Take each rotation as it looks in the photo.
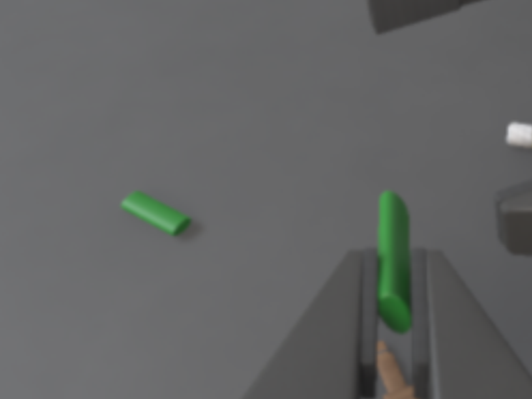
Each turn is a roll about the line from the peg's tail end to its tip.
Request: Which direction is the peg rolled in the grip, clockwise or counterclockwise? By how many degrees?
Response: Counterclockwise, 19.1°

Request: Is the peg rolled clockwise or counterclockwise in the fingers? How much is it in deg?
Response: Counterclockwise, 19.1°
